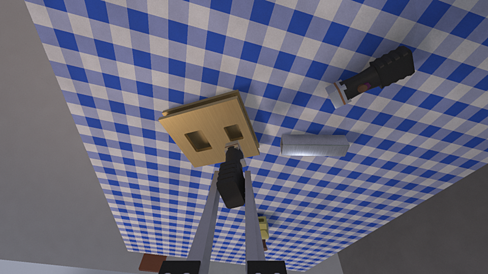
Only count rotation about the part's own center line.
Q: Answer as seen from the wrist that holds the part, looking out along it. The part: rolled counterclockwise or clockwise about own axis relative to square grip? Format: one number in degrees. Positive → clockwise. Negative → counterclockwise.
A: -18

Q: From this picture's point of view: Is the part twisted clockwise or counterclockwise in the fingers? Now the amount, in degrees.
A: counterclockwise, 18 degrees

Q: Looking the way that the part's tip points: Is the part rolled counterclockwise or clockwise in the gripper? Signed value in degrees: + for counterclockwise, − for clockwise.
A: 18

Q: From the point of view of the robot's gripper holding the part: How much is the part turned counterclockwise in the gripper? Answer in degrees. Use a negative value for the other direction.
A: 18
